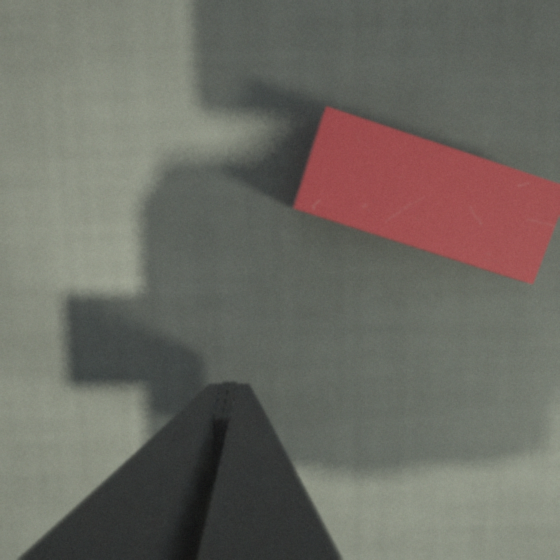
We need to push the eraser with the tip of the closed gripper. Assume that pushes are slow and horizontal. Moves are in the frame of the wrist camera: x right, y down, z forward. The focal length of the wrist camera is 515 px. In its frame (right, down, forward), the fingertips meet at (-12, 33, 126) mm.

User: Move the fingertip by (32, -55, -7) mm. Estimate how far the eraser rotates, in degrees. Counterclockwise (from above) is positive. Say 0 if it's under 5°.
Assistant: -30

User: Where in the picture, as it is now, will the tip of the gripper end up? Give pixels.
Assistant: (365, 182)

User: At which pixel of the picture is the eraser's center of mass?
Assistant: (424, 198)

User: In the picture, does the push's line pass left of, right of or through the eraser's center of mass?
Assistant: Left of it

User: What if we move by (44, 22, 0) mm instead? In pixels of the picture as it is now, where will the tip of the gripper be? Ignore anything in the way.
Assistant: (411, 501)

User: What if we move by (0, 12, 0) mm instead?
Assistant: (230, 464)

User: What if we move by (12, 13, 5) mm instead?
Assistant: (280, 460)
